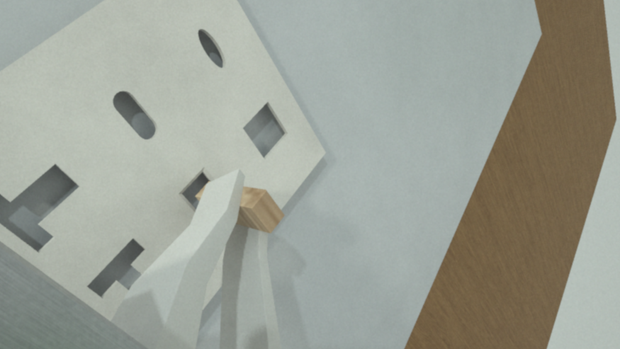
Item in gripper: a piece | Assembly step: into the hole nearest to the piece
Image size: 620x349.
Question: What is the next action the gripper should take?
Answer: It's lined up and straight, so slide it straight in.
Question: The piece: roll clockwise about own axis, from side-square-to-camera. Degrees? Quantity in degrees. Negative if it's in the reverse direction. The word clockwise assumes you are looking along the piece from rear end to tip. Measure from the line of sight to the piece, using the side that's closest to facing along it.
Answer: +33.1
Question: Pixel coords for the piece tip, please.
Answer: (211, 199)
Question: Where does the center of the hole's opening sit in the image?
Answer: (206, 197)
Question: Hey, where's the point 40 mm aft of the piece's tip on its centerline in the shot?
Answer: (264, 211)
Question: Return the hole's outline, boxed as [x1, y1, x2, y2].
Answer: [183, 171, 227, 222]
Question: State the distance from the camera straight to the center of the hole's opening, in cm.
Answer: 19.0 cm
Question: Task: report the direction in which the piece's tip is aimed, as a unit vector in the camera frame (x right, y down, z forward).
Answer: [-0.66, -0.10, 0.75]
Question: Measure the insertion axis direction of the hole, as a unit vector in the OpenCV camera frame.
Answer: [-0.66, -0.10, 0.75]
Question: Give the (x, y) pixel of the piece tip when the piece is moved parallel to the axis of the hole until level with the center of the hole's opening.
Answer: (207, 198)
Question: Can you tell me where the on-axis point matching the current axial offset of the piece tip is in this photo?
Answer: (209, 198)
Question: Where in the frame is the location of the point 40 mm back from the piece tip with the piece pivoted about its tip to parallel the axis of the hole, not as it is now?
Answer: (264, 211)
